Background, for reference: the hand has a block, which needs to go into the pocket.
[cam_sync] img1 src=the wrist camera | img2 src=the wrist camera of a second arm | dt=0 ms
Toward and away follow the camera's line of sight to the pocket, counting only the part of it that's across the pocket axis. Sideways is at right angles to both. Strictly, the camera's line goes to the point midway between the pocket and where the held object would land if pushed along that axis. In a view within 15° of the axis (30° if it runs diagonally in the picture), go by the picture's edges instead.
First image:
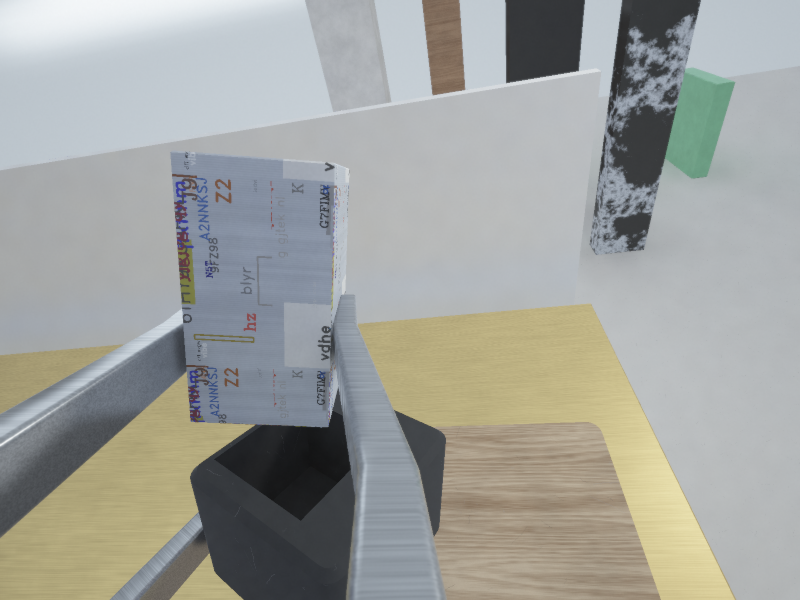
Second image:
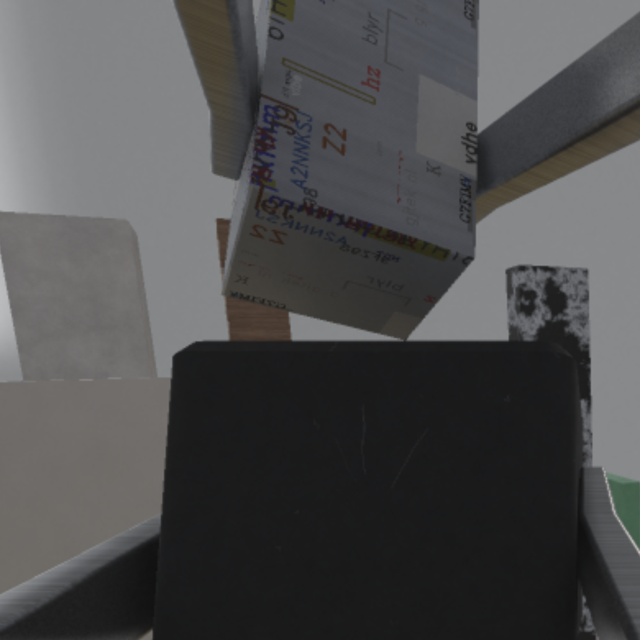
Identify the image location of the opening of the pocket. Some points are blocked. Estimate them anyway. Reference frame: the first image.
(302, 447)

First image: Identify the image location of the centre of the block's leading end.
(277, 392)

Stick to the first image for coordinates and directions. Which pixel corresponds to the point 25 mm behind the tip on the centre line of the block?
(276, 321)

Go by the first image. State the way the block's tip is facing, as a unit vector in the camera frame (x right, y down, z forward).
[-0.07, 0.96, 0.26]

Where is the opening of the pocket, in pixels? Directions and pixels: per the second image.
(379, 384)

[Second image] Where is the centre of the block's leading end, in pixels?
(343, 278)

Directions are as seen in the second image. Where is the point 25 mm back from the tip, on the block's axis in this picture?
(351, 173)

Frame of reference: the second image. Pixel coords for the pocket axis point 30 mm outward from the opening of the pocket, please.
(384, 239)

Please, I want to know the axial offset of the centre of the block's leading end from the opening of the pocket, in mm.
21

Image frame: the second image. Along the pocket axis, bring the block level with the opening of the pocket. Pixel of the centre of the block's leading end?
(339, 382)

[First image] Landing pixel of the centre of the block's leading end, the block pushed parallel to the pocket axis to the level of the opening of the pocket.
(284, 441)

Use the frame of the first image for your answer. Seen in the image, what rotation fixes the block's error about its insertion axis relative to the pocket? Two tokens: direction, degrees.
clockwise 35

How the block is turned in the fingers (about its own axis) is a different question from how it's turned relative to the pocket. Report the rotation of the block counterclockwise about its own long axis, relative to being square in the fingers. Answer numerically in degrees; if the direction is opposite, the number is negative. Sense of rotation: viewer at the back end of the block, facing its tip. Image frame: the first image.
0

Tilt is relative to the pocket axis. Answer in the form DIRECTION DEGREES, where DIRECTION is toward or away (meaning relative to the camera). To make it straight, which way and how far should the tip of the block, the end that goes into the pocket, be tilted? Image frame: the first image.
away 7

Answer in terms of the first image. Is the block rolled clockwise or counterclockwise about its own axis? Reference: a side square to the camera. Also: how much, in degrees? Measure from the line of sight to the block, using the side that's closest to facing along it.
15° clockwise

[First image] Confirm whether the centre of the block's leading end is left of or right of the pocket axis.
Left

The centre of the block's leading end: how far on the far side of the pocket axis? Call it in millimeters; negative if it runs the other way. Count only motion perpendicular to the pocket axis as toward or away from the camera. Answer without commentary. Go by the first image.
5

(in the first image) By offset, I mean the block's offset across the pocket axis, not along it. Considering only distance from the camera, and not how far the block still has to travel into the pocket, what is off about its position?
It is too far from the camera

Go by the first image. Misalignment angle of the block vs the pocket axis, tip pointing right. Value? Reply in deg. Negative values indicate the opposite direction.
-6

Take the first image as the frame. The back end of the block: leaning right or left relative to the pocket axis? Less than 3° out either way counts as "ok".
Right
